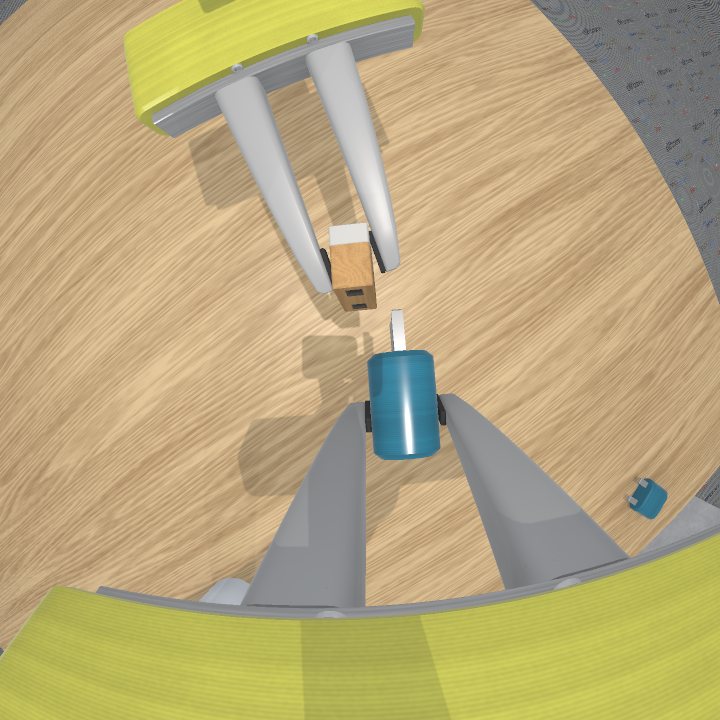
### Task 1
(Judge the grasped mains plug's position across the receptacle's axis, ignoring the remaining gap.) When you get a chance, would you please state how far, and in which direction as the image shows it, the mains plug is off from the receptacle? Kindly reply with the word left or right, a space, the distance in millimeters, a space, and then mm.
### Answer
right 14.1 mm
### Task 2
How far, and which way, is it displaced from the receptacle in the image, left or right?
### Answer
14.1 mm right
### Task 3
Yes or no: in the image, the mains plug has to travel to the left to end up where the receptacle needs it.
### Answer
Yes
